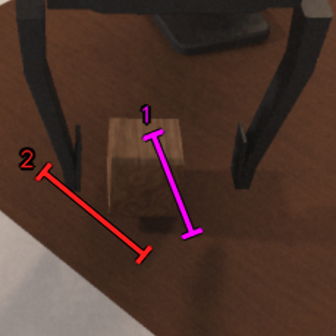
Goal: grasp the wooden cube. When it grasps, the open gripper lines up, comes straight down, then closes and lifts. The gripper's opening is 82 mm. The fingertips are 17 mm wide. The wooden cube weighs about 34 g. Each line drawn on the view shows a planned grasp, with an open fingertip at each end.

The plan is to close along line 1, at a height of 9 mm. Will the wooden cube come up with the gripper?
Yes.
